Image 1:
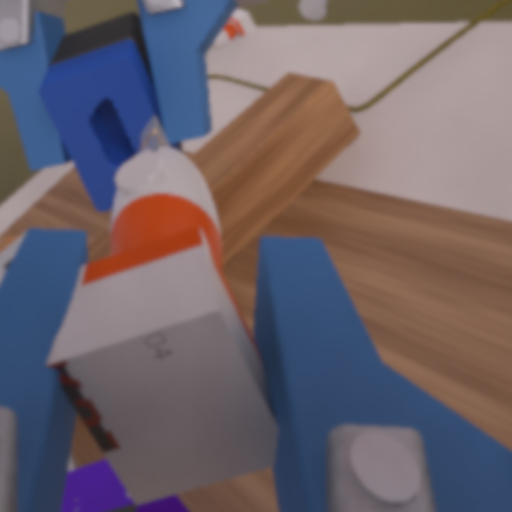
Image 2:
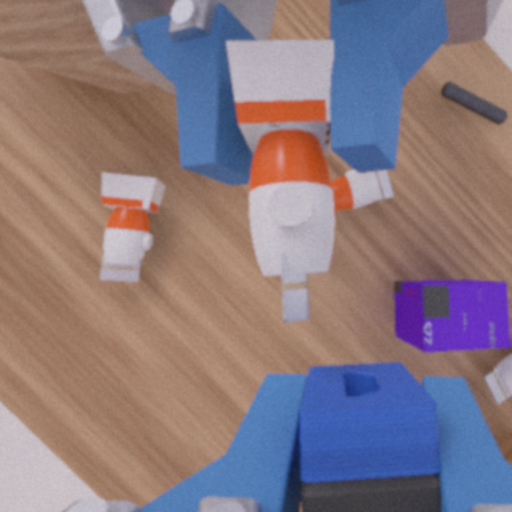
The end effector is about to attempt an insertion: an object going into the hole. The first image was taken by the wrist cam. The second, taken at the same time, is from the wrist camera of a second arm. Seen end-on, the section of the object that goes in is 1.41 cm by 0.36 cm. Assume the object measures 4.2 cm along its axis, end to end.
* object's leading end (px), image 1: (162, 153)
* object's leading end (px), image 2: (298, 317)
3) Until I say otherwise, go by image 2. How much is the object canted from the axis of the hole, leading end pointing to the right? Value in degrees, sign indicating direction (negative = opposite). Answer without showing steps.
+2
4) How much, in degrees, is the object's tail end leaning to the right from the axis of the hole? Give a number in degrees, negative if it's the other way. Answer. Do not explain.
-2
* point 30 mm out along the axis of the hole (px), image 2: (354, 196)
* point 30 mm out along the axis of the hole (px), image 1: (93, 267)
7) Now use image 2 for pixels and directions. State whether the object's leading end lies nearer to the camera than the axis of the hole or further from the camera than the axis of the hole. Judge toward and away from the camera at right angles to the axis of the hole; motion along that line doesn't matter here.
nearer
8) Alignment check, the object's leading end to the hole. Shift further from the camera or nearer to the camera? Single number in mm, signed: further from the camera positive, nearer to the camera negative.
+0.9
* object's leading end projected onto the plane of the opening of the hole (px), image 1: (162, 118)
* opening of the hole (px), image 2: (361, 381)
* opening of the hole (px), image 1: (113, 139)
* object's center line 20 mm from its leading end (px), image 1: (166, 243)
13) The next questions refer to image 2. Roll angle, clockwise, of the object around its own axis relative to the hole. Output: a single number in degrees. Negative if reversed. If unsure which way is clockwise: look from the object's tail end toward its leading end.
-2
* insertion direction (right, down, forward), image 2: [0.04, 0.99, -0.16]
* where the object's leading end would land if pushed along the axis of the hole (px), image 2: (299, 386)
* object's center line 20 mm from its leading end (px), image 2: (291, 194)
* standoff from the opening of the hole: 10.4 mm
